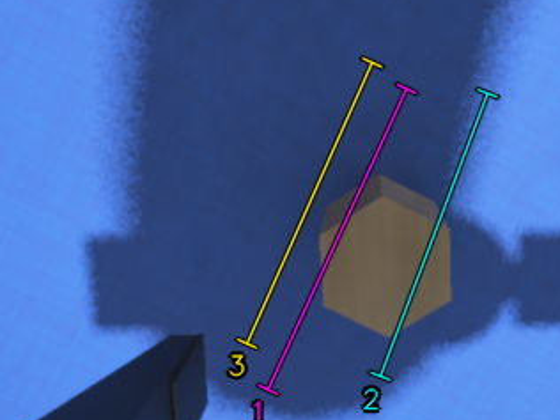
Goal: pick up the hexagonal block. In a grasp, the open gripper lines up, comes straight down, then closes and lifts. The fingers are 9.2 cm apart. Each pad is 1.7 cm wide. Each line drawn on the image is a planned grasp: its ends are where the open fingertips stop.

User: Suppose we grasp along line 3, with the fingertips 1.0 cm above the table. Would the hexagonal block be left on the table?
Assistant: Yes
